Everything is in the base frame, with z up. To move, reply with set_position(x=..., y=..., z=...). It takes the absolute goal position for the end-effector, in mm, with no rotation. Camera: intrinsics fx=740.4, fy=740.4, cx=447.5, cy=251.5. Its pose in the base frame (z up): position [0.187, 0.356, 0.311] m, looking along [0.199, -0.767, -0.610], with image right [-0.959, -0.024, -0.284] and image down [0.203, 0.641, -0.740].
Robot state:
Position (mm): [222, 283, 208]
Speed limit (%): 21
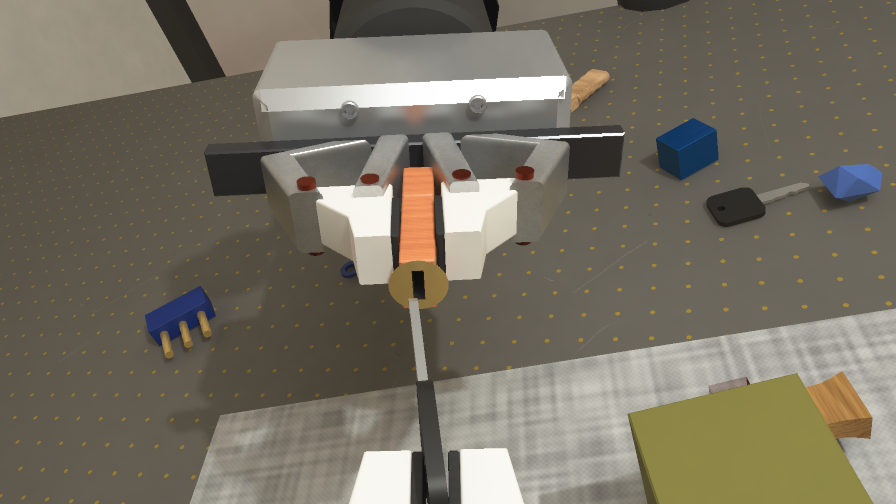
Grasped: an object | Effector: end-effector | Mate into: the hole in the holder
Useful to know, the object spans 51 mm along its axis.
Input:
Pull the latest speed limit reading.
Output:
21%
